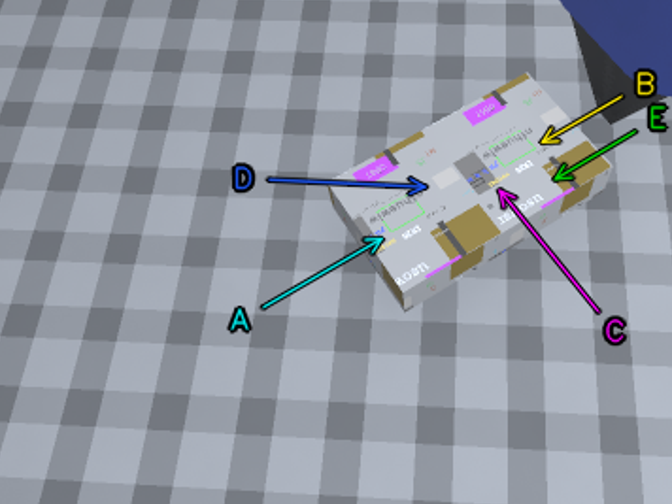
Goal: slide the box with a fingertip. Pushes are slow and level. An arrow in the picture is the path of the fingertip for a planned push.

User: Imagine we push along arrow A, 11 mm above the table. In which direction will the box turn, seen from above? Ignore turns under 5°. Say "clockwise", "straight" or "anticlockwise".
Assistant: straight
